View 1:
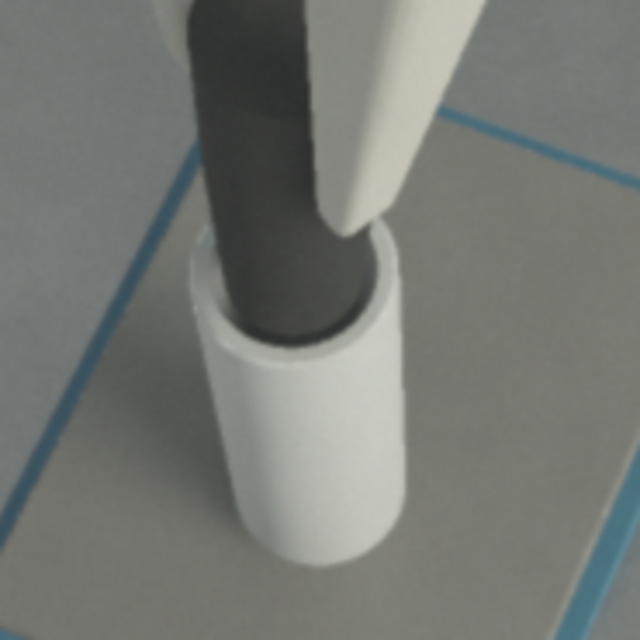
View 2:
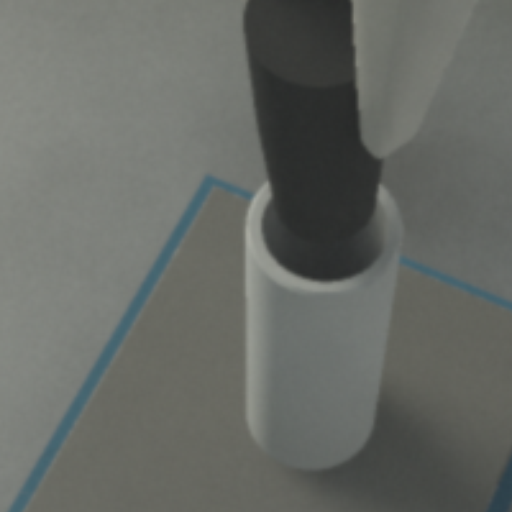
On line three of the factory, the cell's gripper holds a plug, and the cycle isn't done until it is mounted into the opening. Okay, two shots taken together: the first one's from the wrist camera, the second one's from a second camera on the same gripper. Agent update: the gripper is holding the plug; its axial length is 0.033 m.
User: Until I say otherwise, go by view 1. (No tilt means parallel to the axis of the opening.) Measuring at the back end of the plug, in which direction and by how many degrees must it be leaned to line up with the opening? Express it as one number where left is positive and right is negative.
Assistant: +3°

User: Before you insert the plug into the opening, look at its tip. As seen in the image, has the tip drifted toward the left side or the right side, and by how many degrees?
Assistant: The left side, 3 degrees

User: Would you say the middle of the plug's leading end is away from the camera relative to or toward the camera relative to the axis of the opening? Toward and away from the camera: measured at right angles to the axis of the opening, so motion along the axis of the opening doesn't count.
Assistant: toward

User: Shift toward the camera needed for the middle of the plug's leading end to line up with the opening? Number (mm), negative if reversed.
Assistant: -2

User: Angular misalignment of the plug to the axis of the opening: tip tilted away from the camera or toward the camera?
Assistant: toward

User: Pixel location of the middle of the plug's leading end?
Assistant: (292, 272)

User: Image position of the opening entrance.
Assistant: (293, 270)

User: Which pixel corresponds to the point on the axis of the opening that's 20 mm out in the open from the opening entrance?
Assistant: (278, 147)

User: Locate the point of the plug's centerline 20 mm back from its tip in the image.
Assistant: (291, 134)

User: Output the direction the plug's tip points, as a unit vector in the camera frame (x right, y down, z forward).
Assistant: [0.02, 0.37, 0.93]

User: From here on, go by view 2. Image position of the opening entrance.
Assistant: (324, 226)

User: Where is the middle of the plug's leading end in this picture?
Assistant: (325, 197)

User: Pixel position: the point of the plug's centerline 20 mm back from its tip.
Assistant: (322, 96)

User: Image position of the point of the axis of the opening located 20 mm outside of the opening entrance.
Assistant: (332, 121)

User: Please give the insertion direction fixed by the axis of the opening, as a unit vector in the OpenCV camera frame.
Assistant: [-0.04, 0.42, 0.91]

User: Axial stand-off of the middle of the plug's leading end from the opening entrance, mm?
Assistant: 3 mm

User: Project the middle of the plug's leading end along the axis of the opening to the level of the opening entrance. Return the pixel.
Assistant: (323, 212)

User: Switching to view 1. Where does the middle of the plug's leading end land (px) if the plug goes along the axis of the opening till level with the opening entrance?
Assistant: (294, 290)
